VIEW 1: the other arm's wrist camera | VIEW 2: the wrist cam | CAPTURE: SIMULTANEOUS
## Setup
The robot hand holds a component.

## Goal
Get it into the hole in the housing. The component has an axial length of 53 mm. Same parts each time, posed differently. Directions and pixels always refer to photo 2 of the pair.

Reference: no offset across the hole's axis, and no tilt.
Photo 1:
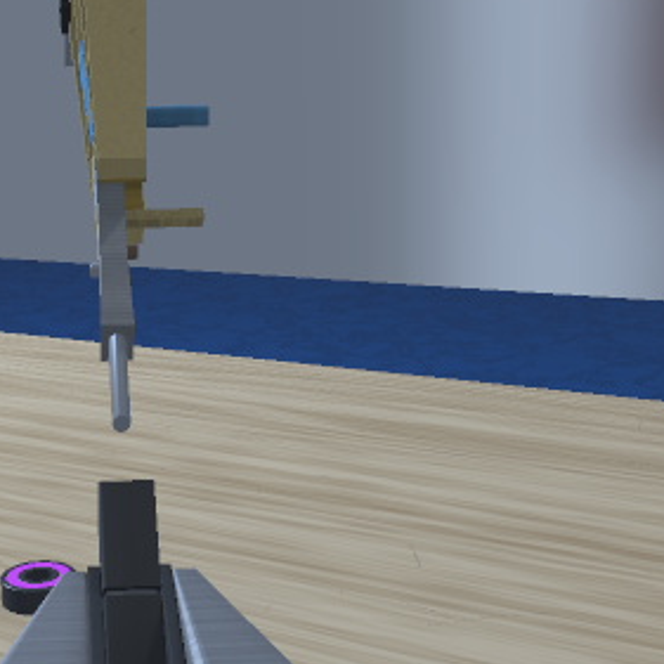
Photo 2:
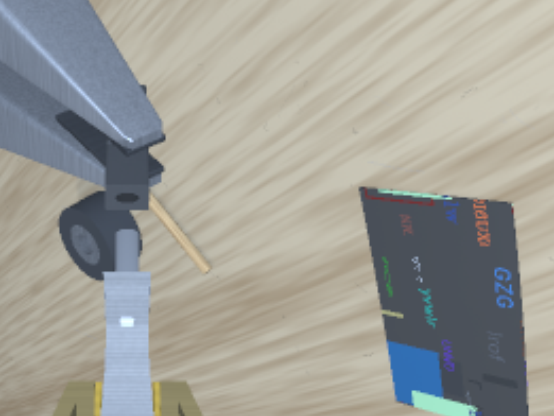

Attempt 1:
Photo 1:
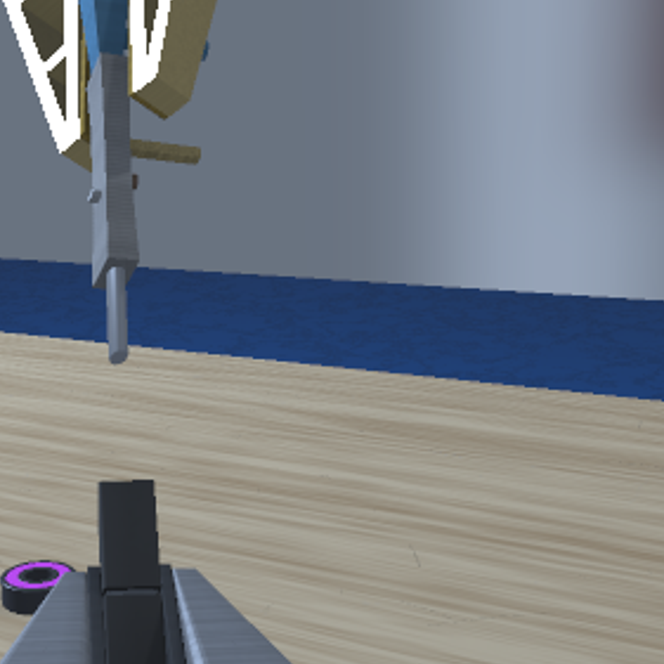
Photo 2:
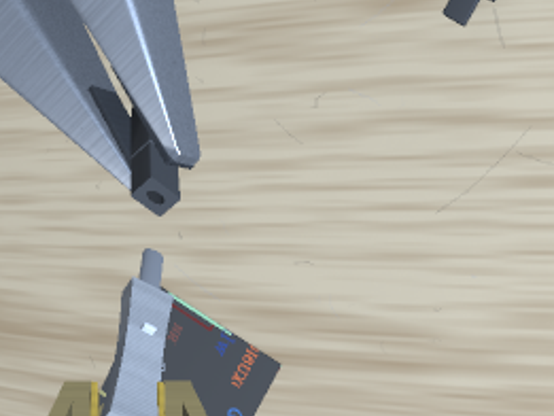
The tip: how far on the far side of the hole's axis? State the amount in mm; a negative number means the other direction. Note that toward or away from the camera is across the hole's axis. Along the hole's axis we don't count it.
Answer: -1

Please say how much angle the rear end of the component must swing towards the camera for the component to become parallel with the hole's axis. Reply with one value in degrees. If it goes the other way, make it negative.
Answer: -5
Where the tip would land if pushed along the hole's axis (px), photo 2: [151, 194]
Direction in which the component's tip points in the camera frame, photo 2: [0.11, -0.53, 0.84]

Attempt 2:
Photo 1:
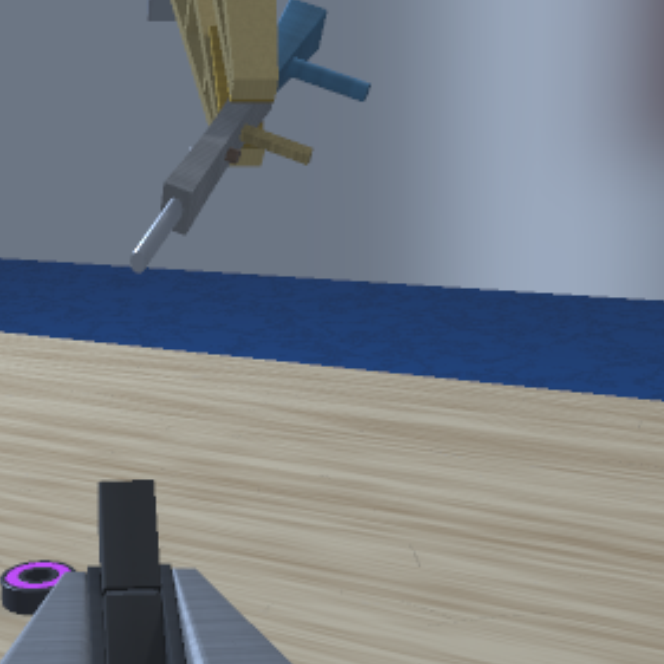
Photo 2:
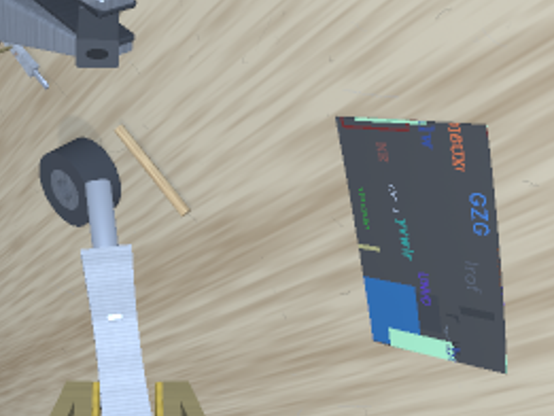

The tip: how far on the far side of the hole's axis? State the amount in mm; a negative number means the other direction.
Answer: 3

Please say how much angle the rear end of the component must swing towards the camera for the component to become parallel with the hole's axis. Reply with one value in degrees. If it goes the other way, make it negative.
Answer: 29
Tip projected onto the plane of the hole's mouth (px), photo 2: [102, 68]
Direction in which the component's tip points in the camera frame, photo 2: [-0.12, -0.93, 0.34]

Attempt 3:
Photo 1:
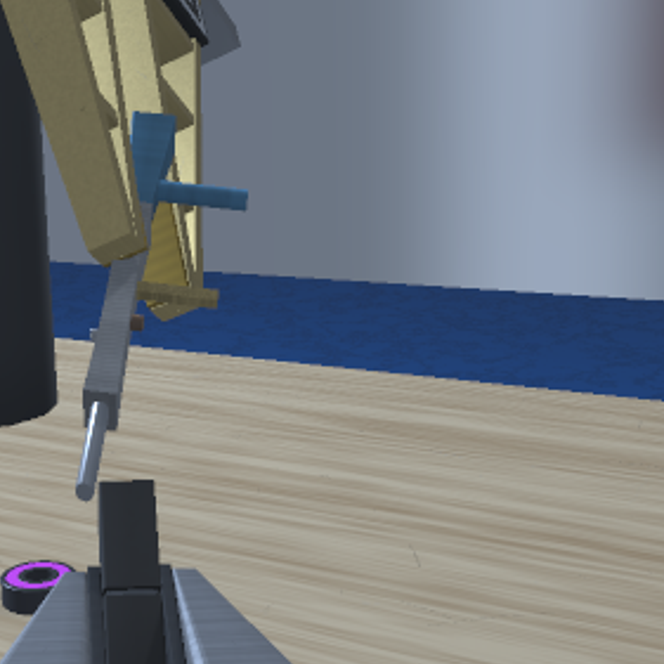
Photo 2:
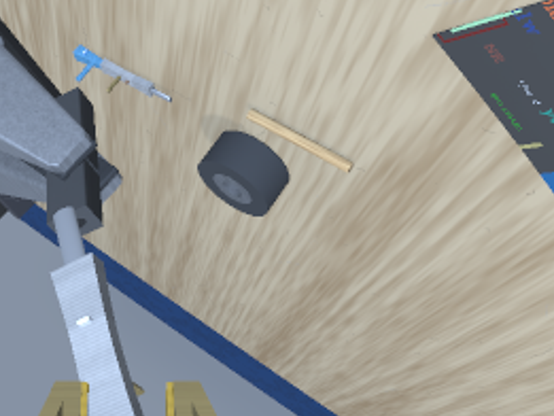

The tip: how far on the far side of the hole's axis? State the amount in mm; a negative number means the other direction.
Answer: -4

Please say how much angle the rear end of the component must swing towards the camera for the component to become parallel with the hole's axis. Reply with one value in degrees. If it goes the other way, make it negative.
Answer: 8
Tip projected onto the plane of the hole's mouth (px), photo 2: [63, 208]
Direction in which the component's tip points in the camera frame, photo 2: [-0.24, -0.77, 0.59]

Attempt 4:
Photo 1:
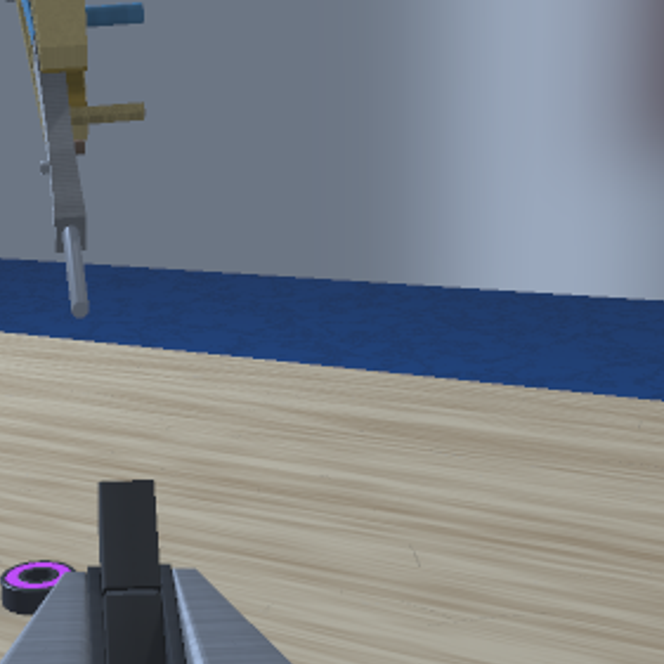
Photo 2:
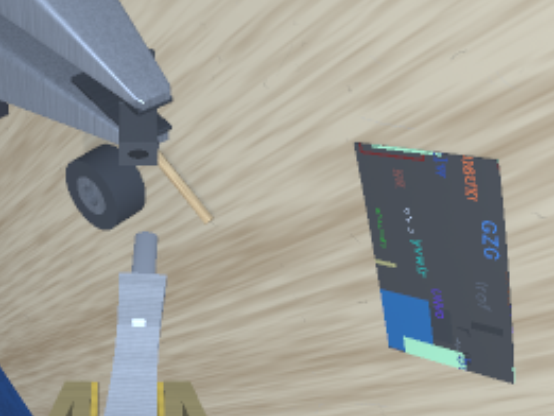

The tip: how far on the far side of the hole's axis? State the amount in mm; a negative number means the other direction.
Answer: -4

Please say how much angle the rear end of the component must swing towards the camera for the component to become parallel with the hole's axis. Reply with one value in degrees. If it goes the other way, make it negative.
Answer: -5
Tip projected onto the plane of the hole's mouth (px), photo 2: [144, 138]
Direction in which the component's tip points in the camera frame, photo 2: [0.07, -0.64, 0.77]
